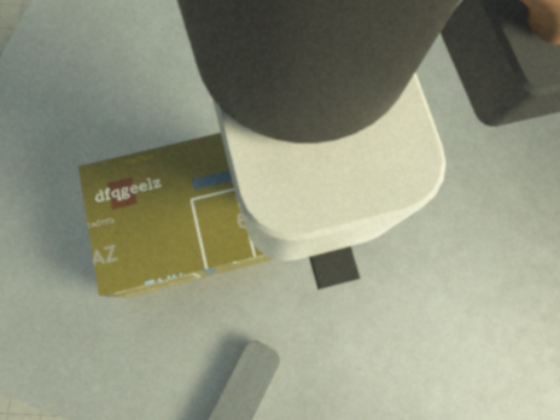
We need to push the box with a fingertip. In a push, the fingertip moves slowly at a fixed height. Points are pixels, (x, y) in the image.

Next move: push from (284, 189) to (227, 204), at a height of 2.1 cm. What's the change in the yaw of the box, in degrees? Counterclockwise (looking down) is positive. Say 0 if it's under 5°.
0
